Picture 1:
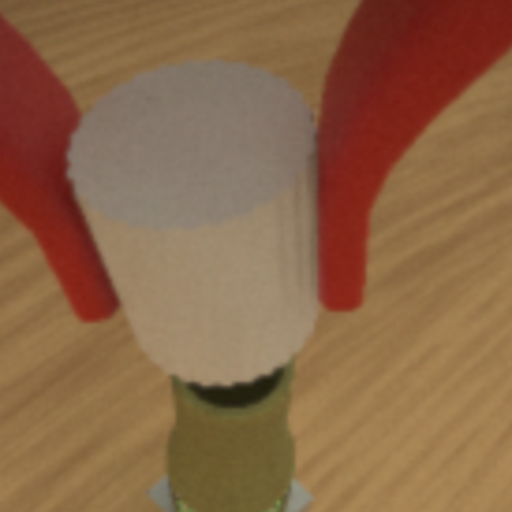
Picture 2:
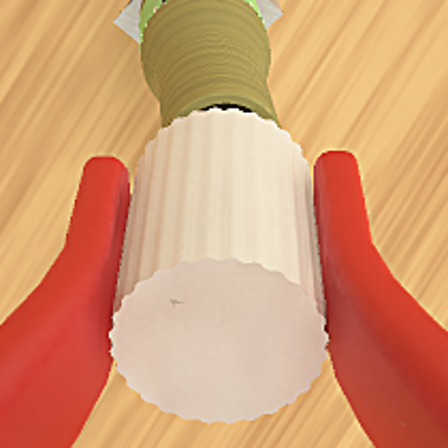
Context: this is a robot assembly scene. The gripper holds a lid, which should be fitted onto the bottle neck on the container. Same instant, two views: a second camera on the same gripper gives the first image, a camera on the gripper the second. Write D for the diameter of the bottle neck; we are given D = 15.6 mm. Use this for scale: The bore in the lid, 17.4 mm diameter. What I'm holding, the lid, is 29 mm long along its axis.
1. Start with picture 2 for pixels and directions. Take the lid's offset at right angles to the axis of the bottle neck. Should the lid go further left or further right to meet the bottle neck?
right

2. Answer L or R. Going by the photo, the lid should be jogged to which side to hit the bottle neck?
R

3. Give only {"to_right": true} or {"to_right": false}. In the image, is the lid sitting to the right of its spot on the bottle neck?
{"to_right": false}

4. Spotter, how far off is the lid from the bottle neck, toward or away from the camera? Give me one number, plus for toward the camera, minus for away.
+1.4 mm

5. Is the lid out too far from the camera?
No

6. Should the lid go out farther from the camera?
Yes

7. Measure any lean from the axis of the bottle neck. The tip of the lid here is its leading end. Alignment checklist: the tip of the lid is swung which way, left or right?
right

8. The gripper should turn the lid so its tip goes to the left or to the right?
So the tip goes to the left.
